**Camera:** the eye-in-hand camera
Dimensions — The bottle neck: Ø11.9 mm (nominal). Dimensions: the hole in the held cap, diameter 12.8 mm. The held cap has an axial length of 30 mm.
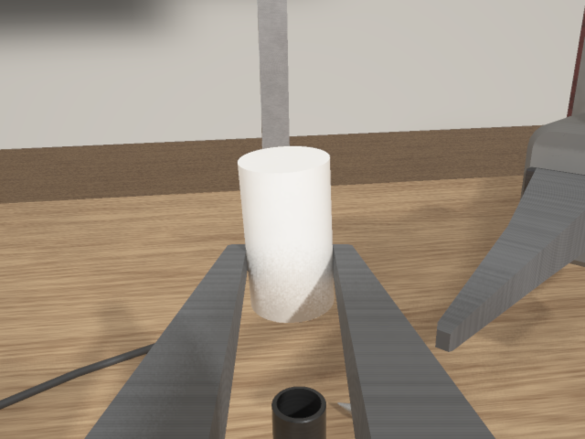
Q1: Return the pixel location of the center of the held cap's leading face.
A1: (292,301)

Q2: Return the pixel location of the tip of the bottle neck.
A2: (299,403)

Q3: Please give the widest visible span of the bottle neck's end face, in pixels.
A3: 55

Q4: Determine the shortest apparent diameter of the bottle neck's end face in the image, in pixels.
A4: 36

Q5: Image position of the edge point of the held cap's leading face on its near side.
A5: (292,324)

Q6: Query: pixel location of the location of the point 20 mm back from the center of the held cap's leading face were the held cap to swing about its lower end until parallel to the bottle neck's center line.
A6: (291,209)

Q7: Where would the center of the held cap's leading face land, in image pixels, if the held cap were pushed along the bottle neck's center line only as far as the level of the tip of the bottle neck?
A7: (294,397)

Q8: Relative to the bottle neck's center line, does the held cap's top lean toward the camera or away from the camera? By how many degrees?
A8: 1° toward

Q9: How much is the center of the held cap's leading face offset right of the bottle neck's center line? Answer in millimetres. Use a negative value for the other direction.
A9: -1.0

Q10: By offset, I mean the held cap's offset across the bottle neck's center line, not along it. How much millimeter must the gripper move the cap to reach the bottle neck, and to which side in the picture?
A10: 1.0 mm to the right

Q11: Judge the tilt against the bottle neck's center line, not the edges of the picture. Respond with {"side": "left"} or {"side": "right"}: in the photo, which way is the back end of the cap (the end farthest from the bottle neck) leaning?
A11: {"side": "left"}

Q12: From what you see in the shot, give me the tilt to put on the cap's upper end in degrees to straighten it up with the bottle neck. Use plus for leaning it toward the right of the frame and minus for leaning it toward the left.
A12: 2°

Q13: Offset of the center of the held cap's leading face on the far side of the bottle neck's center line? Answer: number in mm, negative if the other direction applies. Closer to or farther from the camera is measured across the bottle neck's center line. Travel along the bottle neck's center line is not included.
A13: 2.0

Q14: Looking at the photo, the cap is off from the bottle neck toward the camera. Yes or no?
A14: No

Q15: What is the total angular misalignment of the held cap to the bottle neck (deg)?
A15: 2
